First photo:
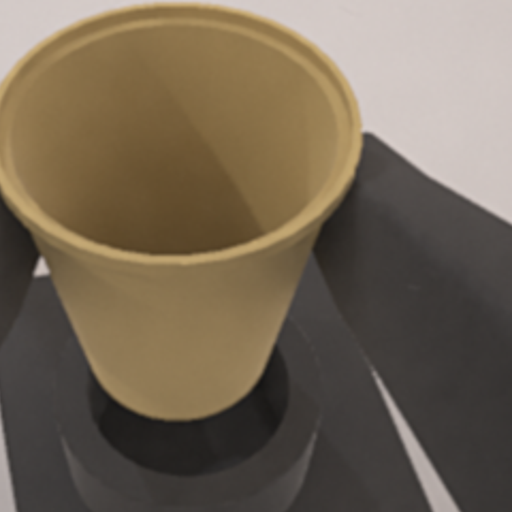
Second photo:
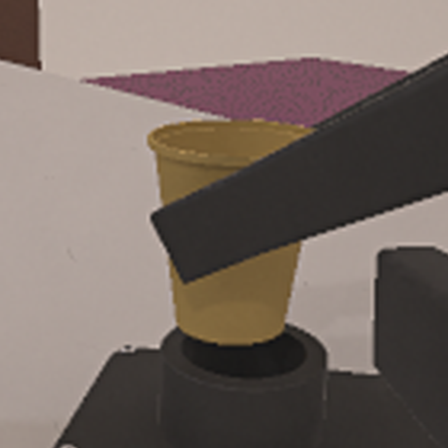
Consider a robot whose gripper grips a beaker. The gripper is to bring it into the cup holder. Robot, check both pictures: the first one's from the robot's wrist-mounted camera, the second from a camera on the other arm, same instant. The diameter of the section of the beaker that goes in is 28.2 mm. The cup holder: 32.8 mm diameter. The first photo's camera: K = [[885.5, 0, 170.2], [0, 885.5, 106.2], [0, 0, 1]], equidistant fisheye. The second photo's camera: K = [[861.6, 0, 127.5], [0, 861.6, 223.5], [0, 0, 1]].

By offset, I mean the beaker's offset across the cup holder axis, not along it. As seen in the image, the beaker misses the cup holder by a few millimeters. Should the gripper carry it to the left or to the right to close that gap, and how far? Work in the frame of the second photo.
To the right, 3.9 mm
